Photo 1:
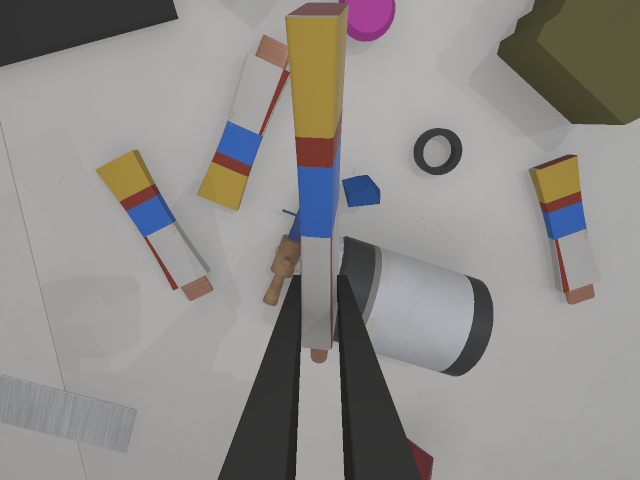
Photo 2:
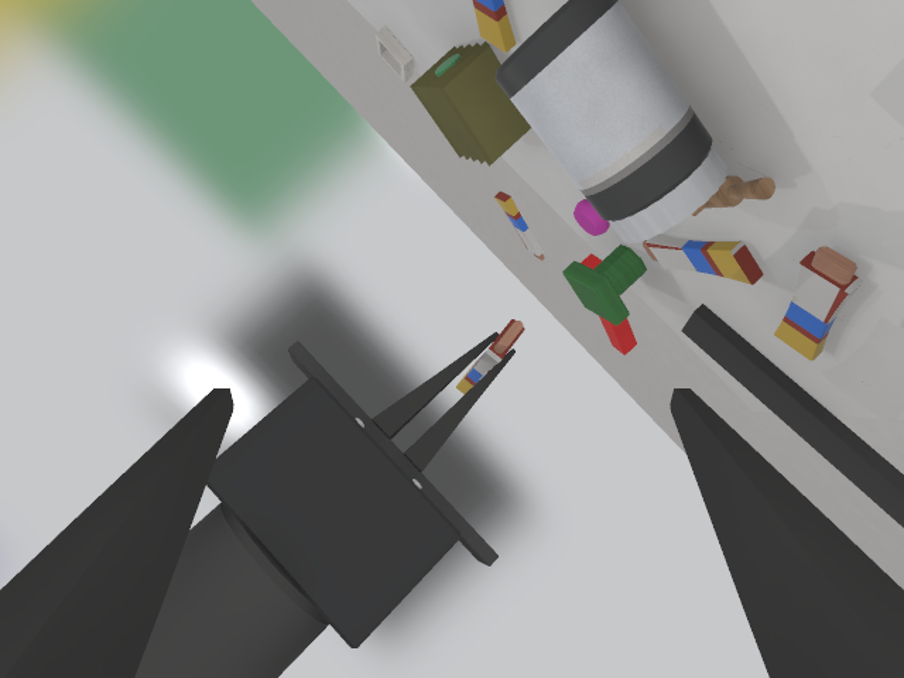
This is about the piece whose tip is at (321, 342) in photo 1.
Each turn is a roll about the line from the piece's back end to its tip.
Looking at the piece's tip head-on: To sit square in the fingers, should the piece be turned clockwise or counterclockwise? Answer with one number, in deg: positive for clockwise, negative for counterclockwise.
7.6

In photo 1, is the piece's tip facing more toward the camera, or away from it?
away
